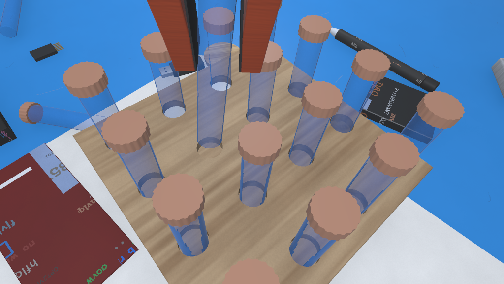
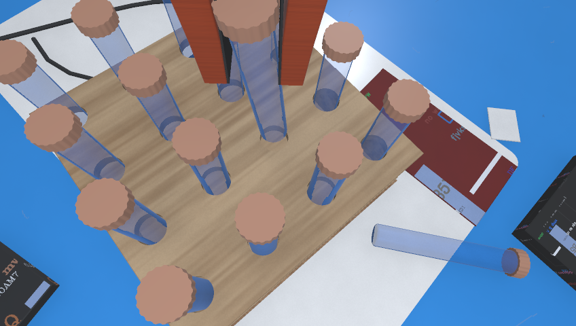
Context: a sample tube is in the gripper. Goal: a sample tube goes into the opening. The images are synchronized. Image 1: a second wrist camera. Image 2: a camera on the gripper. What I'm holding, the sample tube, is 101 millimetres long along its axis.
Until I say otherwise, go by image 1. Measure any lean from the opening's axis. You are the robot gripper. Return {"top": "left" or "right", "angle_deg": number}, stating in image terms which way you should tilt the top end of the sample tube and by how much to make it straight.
{"top": "left", "angle_deg": 5.8}
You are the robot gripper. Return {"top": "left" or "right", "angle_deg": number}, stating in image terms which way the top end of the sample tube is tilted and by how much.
{"top": "right", "angle_deg": 5.8}
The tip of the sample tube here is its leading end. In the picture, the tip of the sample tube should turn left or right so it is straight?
right
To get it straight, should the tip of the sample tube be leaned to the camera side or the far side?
Lean it 4.2° to the far side.
